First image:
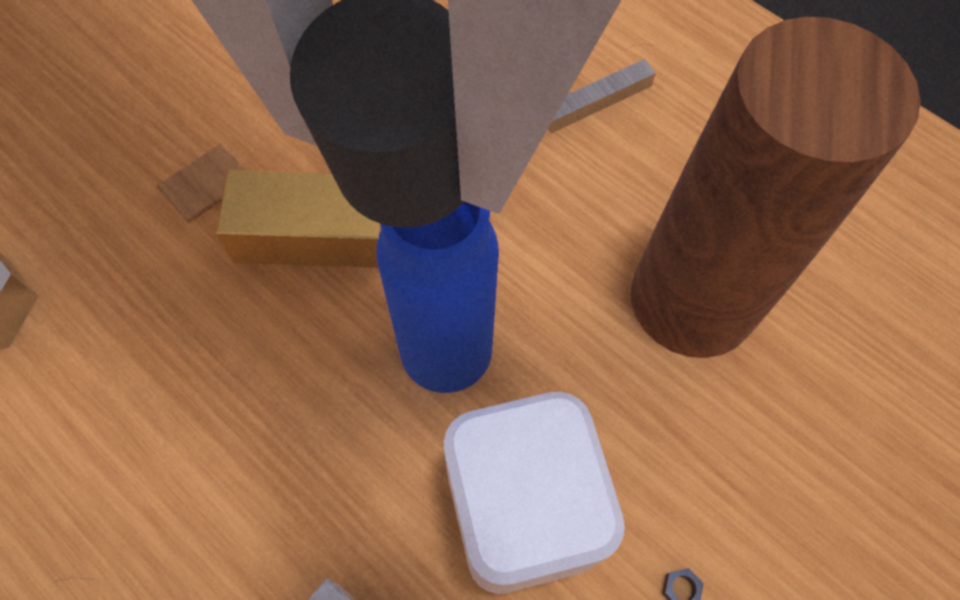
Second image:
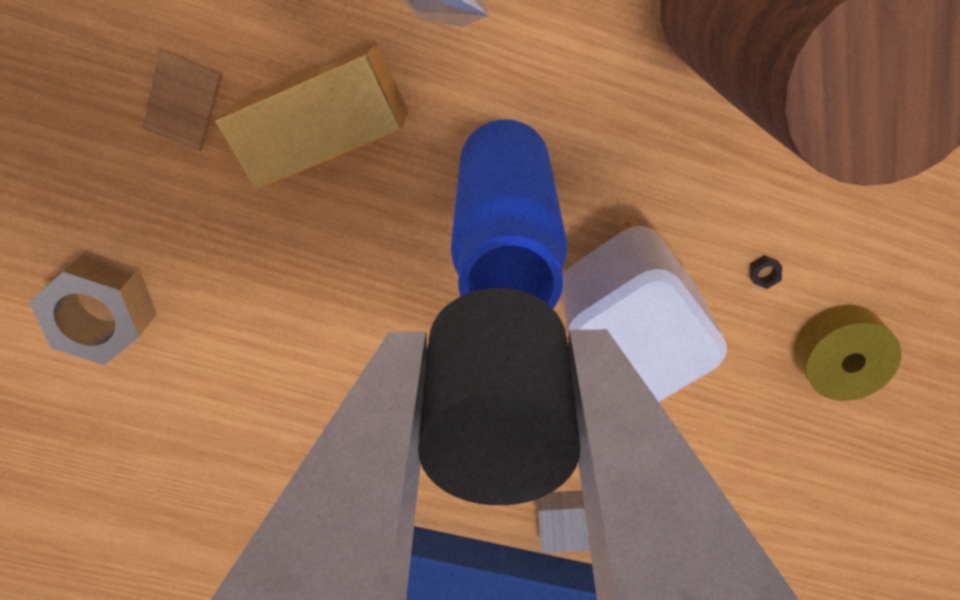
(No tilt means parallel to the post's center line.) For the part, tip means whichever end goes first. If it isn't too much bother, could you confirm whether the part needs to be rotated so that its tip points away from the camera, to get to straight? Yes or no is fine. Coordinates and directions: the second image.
Yes
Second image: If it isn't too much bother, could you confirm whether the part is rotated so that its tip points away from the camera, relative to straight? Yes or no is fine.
No
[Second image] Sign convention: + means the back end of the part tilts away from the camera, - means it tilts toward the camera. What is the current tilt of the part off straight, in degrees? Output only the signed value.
+8.1
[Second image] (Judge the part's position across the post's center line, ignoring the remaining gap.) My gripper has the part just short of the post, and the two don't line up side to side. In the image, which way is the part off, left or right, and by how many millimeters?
Left, 3.2 mm
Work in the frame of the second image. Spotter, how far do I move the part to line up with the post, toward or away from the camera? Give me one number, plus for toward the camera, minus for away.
+2.7 mm
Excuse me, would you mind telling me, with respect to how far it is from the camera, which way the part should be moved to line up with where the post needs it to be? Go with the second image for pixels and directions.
Nearer the camera
